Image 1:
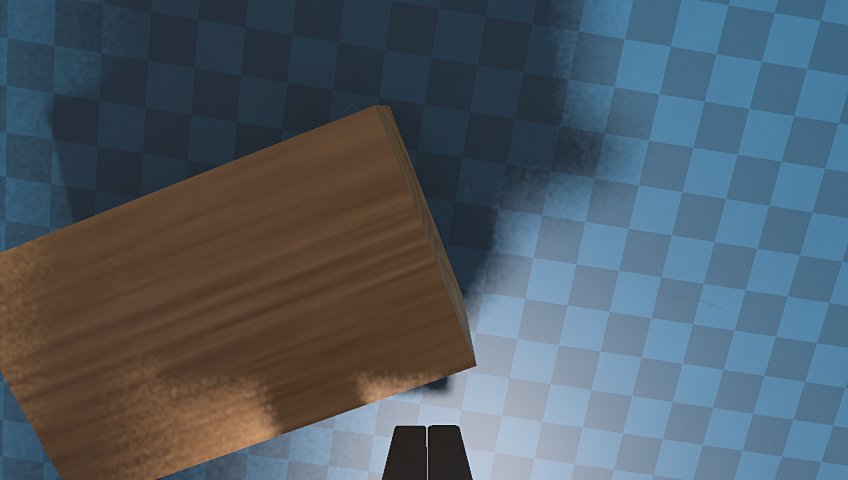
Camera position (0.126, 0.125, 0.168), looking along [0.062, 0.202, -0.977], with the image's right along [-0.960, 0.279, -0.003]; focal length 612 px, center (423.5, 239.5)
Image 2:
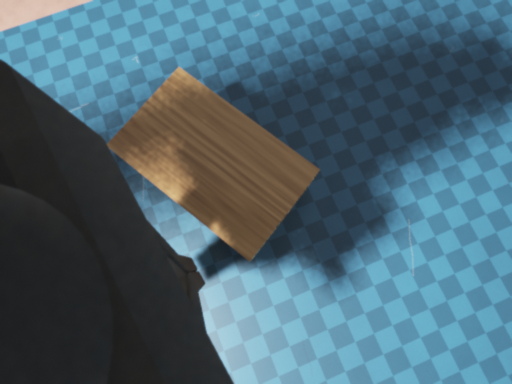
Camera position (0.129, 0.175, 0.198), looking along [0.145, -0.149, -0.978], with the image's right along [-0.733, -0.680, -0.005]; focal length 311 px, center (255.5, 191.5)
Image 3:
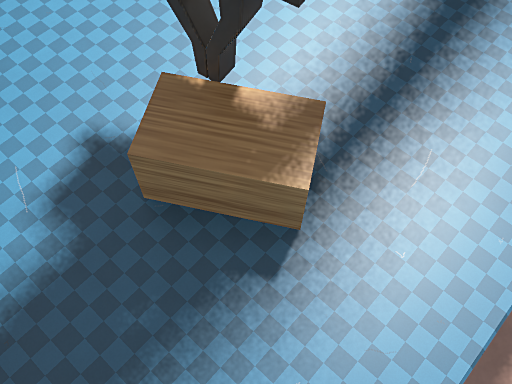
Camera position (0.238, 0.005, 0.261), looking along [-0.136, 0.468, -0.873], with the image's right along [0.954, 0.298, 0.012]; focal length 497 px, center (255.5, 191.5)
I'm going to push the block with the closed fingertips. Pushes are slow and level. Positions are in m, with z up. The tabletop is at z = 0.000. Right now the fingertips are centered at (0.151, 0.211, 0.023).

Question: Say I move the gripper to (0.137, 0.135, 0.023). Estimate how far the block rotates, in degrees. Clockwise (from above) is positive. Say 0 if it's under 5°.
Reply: -46

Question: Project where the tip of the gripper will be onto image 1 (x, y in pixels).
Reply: (393, 162)
